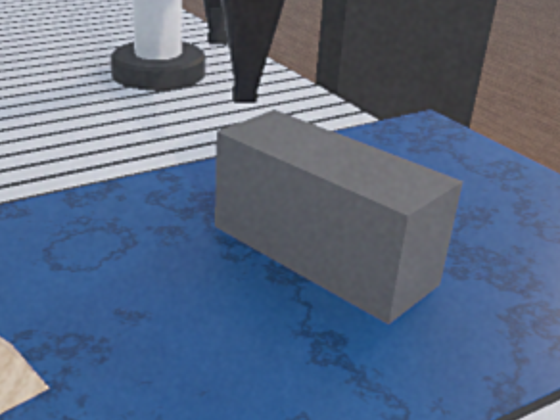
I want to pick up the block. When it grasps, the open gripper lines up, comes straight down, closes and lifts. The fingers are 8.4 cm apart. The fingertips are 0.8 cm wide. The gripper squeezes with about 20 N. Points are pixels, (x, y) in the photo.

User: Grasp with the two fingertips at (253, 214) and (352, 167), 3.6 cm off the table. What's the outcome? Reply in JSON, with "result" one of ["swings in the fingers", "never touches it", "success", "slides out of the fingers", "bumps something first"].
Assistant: {"result": "success"}
